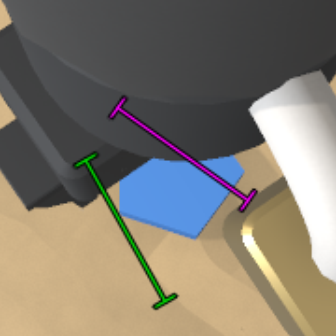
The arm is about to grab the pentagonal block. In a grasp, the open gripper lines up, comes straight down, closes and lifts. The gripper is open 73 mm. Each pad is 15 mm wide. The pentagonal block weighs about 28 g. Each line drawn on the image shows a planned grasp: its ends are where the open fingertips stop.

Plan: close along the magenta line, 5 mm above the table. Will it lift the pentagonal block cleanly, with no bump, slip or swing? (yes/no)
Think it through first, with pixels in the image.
Open fingertips: [117, 107] and [247, 200]
Way in: clear.
The fingers overlap it by 9 mm from their tips.
Width at the pads: 53 mm
Once gripped, the pads press on it about 20° from head-on.
Weight: about 28 g
Center of mass: [175, 173], 9 mm horizontally from the middle of where it's gripped
The pads can hold that.
Answer: yes
